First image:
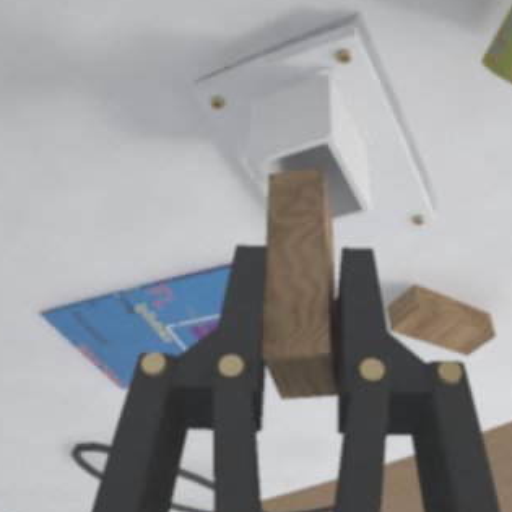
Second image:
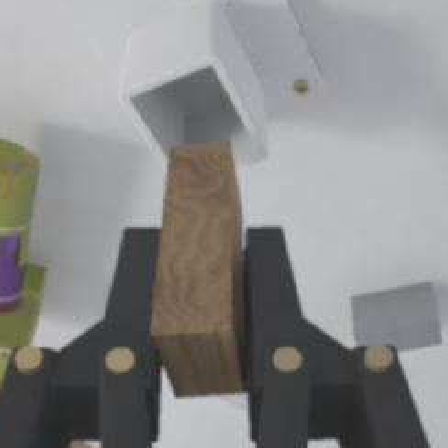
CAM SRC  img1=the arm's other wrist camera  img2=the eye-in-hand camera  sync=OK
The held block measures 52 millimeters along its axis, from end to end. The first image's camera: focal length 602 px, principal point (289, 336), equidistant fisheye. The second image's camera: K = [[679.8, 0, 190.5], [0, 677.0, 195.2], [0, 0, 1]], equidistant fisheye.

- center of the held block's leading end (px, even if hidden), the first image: (301, 197)
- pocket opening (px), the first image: (311, 188)
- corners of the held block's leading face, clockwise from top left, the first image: (270, 173), (321, 167), (330, 219), (284, 223)
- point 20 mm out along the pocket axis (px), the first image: (311, 242)
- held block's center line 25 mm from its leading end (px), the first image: (302, 274)
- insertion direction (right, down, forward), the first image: [0.02, -0.85, 0.52]
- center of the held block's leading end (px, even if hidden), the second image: (207, 178)
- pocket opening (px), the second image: (196, 126)
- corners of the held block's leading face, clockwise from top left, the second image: (171, 147), (228, 141), (240, 207), (188, 213)
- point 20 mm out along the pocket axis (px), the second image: (195, 182)
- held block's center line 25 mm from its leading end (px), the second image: (204, 256)
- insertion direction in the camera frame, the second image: [0.02, -0.68, 0.74]
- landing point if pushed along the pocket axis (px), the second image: (207, 150)
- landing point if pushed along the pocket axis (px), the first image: (302, 170)
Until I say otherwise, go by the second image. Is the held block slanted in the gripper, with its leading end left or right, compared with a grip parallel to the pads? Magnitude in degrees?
2° right
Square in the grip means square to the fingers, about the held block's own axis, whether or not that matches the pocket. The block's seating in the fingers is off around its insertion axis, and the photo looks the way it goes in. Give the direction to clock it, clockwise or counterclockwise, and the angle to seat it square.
clockwise, 9°
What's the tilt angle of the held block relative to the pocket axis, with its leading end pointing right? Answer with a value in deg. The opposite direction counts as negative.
1
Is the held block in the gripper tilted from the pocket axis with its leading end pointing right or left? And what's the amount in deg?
1° right
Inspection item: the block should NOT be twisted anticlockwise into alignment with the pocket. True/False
False
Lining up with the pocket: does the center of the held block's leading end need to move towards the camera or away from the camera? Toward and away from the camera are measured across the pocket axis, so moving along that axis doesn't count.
towards
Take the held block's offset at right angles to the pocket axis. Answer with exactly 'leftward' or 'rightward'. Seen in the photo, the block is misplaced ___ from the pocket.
rightward
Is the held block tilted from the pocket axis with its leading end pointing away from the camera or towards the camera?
away
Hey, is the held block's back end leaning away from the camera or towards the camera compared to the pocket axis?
towards
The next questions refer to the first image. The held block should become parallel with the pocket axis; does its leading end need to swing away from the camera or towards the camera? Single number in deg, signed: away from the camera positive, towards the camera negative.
2
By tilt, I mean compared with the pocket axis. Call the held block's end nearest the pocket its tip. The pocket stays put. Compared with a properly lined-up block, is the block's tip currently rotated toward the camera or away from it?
The tip is rotated 2° toward the camera.
